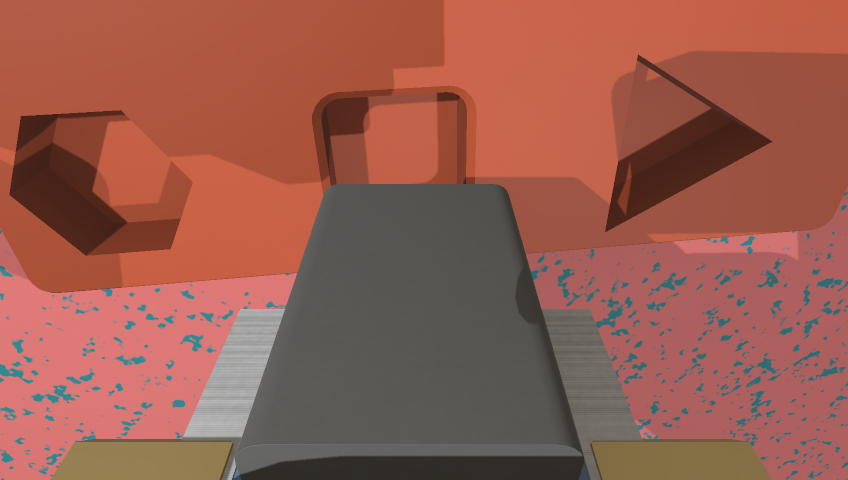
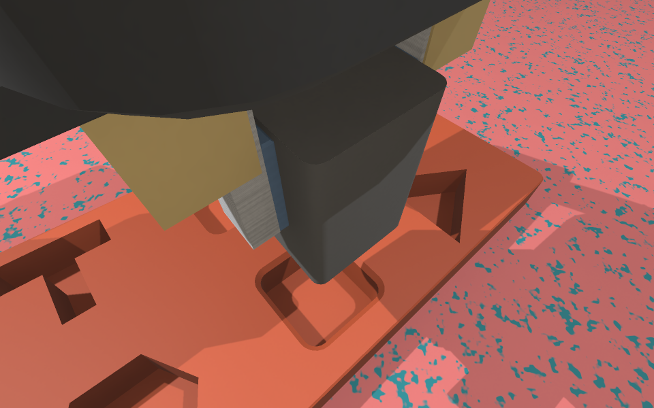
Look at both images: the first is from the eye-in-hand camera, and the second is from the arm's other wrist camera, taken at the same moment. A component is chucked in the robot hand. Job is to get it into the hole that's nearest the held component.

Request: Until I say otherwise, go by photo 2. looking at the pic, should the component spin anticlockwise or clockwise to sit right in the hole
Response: anticlockwise
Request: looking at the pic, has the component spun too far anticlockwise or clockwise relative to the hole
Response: clockwise
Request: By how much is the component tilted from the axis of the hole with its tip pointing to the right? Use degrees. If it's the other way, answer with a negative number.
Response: 2
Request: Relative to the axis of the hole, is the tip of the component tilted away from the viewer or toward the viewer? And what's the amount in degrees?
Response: Away, 6 deg
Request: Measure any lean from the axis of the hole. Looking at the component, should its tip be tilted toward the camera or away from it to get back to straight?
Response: toward
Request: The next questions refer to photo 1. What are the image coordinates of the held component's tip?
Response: (416, 259)
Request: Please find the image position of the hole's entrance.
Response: (398, 167)
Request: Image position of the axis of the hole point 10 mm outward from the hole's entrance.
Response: (400, 184)
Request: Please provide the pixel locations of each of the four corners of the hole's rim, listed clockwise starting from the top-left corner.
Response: (317, 102), (468, 93), (466, 223), (336, 233)
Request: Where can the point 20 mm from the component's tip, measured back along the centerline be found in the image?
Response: (415, 340)
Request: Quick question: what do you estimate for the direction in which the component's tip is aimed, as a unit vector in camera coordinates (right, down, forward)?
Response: [0.00, -0.57, 0.82]
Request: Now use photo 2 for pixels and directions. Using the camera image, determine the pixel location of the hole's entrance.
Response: (319, 283)
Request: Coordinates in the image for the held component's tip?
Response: (326, 216)
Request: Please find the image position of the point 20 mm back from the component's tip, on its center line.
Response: (326, 172)
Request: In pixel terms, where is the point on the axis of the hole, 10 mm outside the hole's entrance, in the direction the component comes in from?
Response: (320, 270)
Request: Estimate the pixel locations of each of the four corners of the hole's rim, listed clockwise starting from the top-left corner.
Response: (254, 278), (324, 230), (384, 288), (314, 350)
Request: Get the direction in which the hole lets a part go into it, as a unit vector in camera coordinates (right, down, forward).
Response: [-0.04, 0.65, 0.76]
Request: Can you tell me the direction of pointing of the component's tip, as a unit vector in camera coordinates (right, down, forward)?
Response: [0.00, 0.56, 0.83]
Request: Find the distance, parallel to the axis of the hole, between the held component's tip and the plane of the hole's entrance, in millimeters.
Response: 41.4 mm
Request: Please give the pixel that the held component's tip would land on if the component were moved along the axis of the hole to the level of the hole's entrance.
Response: (322, 282)
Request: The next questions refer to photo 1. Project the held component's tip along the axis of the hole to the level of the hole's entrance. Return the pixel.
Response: (402, 169)
